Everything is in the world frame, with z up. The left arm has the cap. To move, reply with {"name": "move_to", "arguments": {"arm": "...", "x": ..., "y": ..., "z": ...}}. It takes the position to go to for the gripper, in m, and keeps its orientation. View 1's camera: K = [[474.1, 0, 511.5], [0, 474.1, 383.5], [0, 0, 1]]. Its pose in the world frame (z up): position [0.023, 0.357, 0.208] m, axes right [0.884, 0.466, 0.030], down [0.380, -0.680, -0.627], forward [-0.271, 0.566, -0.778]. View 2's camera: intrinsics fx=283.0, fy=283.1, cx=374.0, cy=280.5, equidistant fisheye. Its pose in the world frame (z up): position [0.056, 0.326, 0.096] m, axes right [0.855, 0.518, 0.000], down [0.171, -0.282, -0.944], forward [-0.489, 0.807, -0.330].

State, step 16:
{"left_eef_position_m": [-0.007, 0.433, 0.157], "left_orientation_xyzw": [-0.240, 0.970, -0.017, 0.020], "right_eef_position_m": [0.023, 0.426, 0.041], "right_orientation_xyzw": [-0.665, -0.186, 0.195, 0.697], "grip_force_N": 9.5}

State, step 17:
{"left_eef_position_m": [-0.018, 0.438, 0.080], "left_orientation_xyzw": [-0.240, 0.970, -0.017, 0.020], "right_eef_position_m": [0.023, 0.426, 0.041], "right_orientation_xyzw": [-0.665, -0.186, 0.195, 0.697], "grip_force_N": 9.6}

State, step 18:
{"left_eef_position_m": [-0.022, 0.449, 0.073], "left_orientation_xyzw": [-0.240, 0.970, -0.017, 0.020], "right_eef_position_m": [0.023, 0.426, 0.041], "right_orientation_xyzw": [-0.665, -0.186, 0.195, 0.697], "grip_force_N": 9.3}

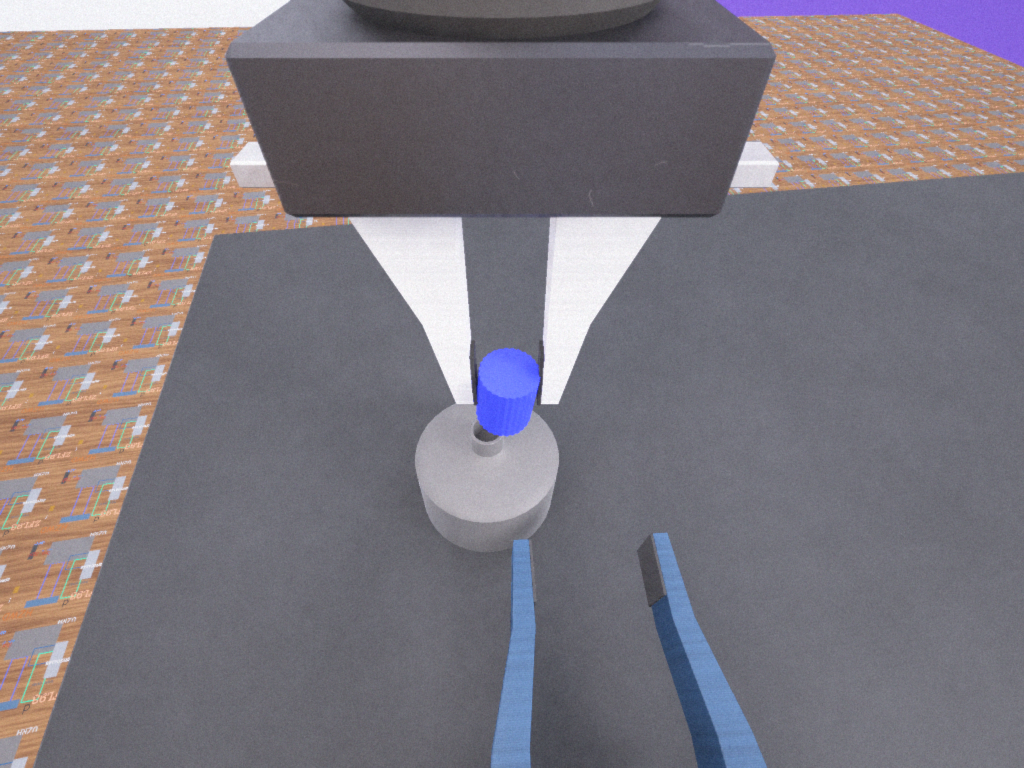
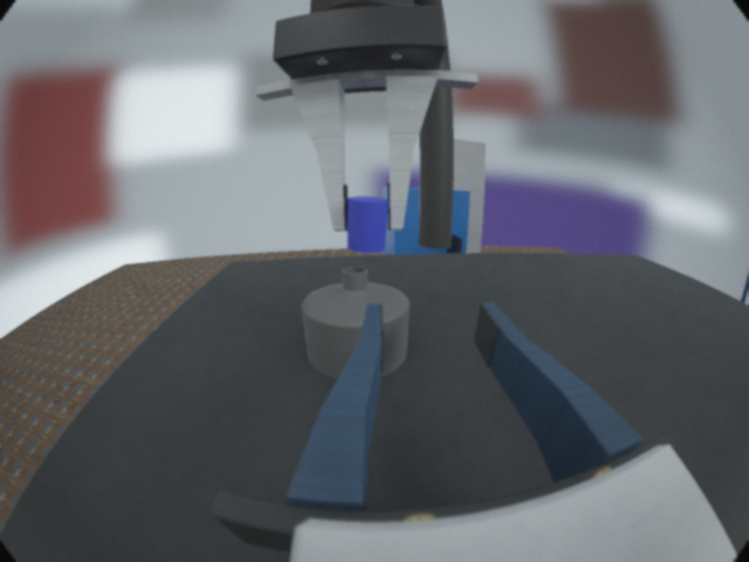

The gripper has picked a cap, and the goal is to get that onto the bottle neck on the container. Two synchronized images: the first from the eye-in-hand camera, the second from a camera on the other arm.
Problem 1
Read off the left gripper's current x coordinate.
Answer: -0.022 m
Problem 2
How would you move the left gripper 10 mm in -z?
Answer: {"name": "move_to", "arguments": {"arm": "left", "x": -0.022, "y": 0.449, "z": 0.063}}
